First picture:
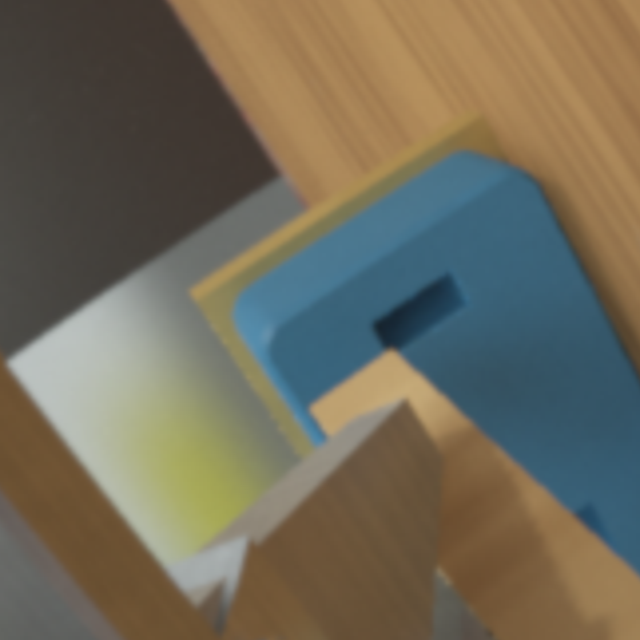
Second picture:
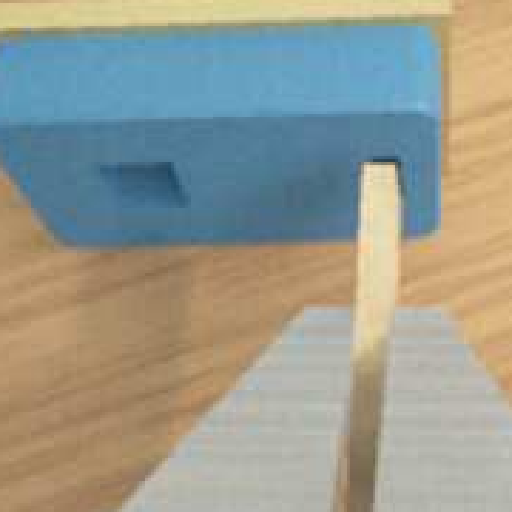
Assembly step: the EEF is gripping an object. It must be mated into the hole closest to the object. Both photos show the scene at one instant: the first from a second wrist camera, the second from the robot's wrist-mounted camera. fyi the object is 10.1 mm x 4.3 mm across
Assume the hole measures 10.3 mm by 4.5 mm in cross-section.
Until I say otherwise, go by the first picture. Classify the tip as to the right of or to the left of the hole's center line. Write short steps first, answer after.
Tip at (360, 394), hole at (421, 314)
Gap along the axis ≈ 8.9 mm
Pushed straight in, it lands at (337, 370)
Its miss has a component of 85.6 px to the left
Scale that way ≈ 9.01 px/mm
Offset = 85.6 / 9.01 = 9.5 mm
Answer: left
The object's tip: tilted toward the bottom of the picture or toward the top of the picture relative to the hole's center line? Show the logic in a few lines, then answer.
Tip at (360, 394)
50 mm back along its center line: (581, 629)
If it were straight, that would be at (567, 609)
The difference has a component of 22.5 px toward the bottom of the picture
At about 12.74 px/mm, that's 22.5 / 12.74 = 1.8 mm
Its rear end leans asin(1.8 / 50) = 2° that way, so its tip points toward the top of the picture
Answer: up
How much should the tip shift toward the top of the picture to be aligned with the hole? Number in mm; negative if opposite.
5.1
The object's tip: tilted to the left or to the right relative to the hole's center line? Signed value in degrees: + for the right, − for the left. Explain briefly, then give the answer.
Tip at (360, 394)
50 mm back along its center line: (581, 629)
If it were straight, that would be at (567, 609)
The difference has a component of 14.8 px to the right
At about 13.46 px/mm, that's 14.8 / 13.46 = 1.1 mm
Its rear end leans asin(1.1 / 50) = 1° that way, so its tip points to the left
Answer: -1
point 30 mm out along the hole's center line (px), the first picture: (530, 397)
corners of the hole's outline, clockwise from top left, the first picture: (371, 324), (451, 271), (470, 305), (391, 357)
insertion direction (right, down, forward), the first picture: [-0.37, -0.35, 0.86]
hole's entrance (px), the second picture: (385, 178)
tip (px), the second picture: (382, 186)
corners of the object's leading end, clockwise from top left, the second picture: (363, 165), (395, 164), (399, 206), (370, 206)
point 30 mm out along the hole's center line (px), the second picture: (387, 353)
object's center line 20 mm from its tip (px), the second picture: (377, 312)
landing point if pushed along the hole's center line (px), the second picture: (382, 135)
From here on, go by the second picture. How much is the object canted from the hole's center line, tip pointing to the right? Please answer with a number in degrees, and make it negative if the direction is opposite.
2
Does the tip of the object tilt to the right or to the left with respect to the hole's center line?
right
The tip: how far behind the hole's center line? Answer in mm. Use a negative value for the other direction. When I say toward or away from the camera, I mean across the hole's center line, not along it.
-10.8
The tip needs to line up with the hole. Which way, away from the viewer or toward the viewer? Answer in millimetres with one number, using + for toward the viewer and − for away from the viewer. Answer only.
-10.8
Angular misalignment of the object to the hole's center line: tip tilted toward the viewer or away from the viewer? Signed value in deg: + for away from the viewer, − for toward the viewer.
0
